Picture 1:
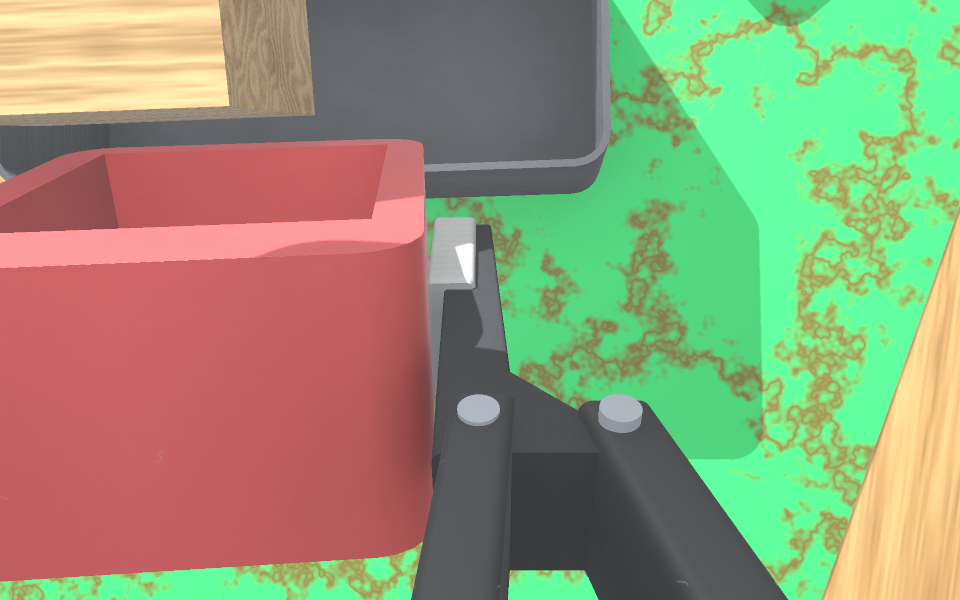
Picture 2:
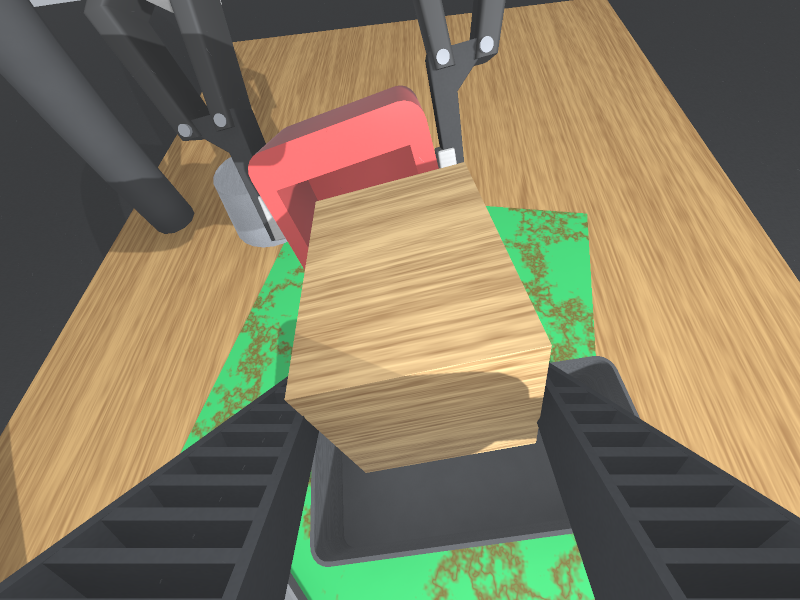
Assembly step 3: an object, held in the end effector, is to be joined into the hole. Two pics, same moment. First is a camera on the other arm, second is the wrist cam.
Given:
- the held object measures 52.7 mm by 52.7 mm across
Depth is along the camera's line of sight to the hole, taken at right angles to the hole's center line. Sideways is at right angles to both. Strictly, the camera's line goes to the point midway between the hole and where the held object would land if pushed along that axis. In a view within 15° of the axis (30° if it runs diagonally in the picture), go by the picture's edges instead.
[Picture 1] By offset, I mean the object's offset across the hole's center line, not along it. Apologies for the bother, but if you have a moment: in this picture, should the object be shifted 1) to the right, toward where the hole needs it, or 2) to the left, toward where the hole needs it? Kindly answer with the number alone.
1
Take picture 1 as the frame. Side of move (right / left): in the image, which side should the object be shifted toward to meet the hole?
Right
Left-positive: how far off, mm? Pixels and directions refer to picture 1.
12.6 mm
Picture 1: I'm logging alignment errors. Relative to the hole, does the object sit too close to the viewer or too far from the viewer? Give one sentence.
It sits too far from the viewer.
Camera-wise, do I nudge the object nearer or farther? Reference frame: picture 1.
nearer
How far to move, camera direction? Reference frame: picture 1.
9.2 mm toward the camera.
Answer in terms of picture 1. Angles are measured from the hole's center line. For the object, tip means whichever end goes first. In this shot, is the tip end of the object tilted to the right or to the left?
It's tilted to the left.
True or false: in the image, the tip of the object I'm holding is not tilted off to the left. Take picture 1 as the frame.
False
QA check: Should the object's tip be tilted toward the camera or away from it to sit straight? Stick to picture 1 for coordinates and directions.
The tip should be tilted 9.1° away from the camera.
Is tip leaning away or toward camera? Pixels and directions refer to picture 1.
toward
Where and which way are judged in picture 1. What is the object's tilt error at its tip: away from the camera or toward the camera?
The tip is off by 9.1° toward the camera.
